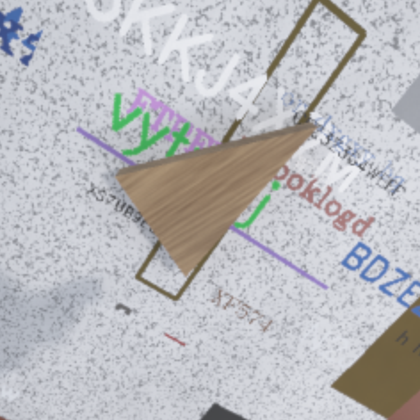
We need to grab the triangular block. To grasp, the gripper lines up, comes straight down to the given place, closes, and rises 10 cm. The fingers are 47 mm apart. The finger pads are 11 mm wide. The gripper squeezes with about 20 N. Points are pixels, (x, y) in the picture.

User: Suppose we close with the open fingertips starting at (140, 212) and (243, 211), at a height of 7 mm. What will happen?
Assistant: A finger hits the triangular block on the way in.
